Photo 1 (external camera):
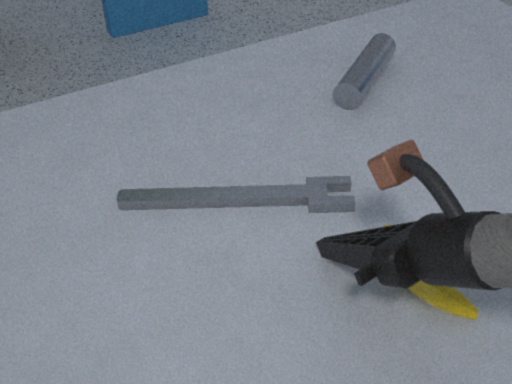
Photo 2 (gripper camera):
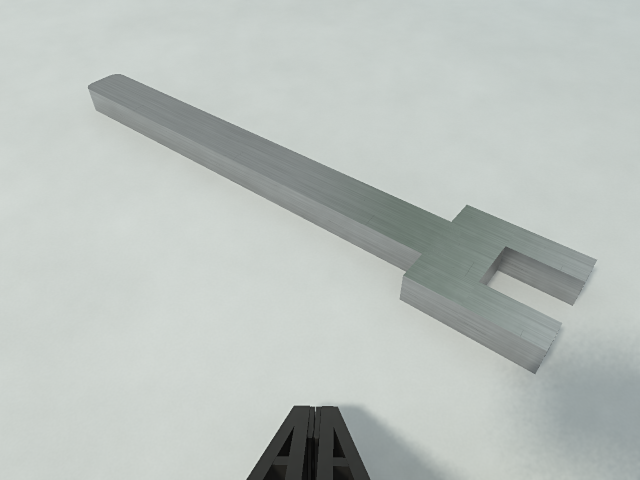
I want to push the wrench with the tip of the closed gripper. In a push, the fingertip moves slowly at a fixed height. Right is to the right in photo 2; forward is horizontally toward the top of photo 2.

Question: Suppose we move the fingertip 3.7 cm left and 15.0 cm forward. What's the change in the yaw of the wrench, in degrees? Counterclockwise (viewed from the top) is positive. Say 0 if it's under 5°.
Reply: -11

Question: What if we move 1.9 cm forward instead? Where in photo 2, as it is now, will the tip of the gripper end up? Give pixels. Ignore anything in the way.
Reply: [316, 375]

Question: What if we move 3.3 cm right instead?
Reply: [437, 434]
